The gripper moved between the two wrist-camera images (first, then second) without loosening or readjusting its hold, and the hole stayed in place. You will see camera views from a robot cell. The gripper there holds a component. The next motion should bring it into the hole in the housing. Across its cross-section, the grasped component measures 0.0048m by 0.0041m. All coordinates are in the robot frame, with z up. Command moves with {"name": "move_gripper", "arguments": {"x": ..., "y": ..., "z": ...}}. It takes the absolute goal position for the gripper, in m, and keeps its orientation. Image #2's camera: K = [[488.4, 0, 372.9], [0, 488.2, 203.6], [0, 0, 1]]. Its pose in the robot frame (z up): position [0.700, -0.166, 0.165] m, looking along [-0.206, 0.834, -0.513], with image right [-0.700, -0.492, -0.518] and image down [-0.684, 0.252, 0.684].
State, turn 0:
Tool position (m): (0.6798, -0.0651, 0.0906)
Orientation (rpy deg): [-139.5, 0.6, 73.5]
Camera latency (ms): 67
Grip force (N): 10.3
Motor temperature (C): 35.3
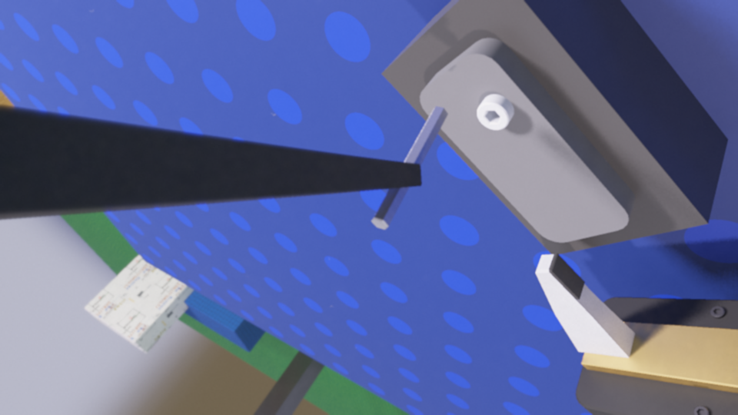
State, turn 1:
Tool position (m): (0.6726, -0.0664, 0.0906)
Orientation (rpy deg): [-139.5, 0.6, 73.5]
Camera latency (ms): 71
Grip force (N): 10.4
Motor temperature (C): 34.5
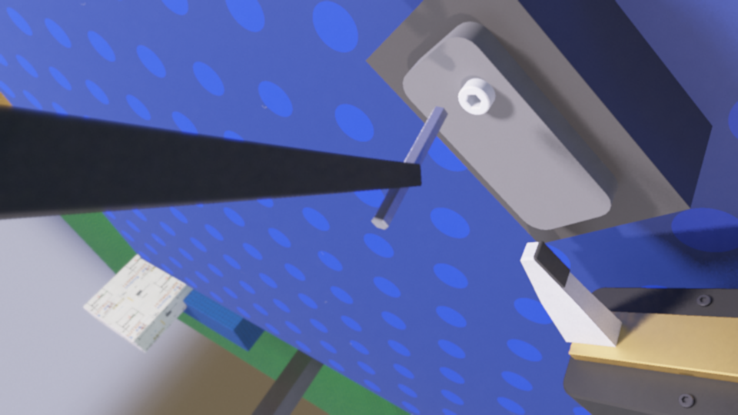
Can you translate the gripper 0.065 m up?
{"name": "move_gripper", "arguments": {"x": 0.6726, "y": -0.0664, "z": 0.1556}}

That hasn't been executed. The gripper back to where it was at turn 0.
{"name": "move_gripper", "arguments": {"x": 0.6798, "y": -0.0651, "z": 0.0906}}

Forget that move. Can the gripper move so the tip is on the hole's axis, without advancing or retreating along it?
{"name": "move_gripper", "arguments": {"x": 0.6666, "y": -0.0669, "z": 0.0906}}
